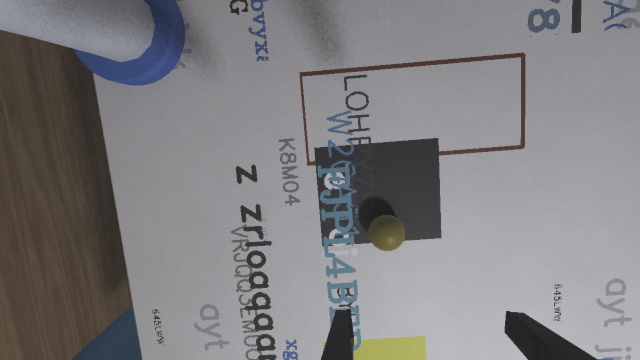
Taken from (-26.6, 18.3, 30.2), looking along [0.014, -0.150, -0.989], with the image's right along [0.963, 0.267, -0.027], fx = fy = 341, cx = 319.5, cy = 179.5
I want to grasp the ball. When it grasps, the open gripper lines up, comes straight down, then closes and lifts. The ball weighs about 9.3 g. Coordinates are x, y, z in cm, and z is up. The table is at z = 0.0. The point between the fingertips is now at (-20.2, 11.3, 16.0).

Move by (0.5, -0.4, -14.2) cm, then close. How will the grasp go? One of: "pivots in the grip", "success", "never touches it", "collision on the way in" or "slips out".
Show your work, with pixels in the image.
Open fingertips: (344, 234) and (424, 234)
Their height above the table: 1.8 cm
Way in: clear.
The fingers overlap it by 1.3 cm from their tips.
Width at the pads: 2.9 cm
Once gripped, the pads press on it about 10° from head-on.
Weight: about 9.3 g
Center of mass: (386, 232), 0.1 cm horizontally from the middle of where it's gripped
The pads can hold that.
Answer: success

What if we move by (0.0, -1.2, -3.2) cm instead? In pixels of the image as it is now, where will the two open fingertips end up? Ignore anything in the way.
(340, 306) and (466, 308)

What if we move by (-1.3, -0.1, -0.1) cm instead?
(322, 312) and (474, 314)

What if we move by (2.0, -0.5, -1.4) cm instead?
(386, 322) and (527, 324)

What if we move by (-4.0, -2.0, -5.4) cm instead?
(272, 283) and (384, 284)

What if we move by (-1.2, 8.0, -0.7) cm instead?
(375, 138) and (535, 138)

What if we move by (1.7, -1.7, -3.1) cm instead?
(368, 324) and (494, 326)
